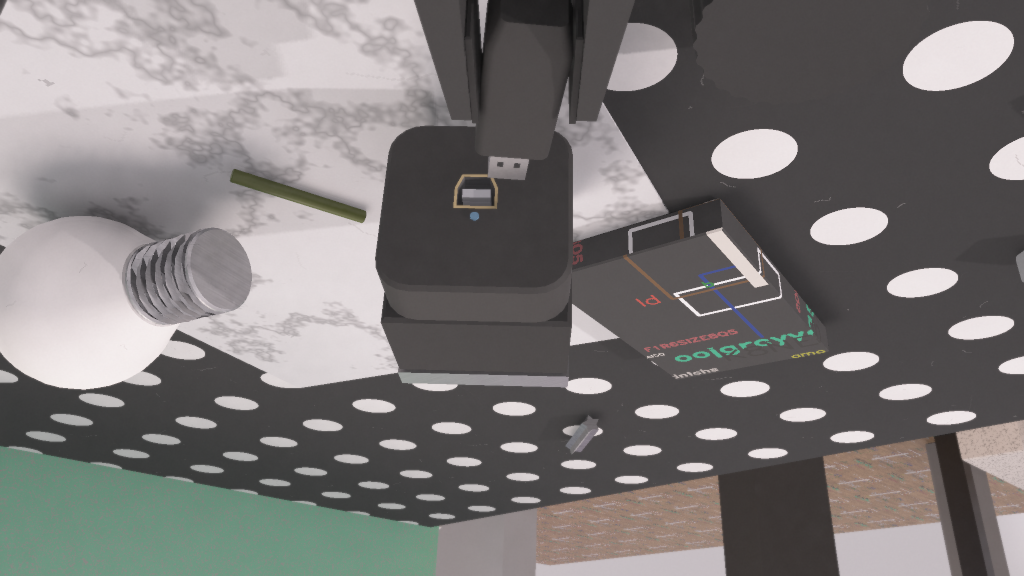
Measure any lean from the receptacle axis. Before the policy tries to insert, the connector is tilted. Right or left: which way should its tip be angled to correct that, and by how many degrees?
Right, 6.9 degrees
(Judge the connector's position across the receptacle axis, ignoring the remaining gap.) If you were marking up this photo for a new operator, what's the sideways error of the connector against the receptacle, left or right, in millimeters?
Right, 7.1 mm
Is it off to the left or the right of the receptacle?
right
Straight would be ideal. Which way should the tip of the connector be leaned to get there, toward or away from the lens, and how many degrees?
Toward the lens, 3.0°
